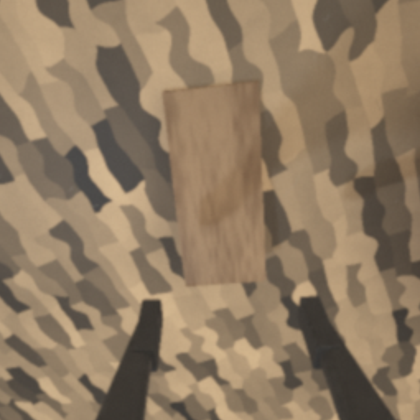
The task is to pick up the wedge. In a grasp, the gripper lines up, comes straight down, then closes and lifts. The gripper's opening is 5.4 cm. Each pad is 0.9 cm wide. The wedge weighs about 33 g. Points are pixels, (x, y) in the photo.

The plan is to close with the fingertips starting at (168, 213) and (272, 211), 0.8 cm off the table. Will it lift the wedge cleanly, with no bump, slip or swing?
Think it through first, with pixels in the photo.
Way in: clear.
The fingers overlap it by 0.9 cm from their tips.
Width at the pads: 4.3 cm
Once gripped, the pads press on it head-on.
Weight: about 33 g
Center of mass: (219, 212), 0.1 cm horizontally from the middle of where it's gripped
The pads can hold that.
Answer: Yes.
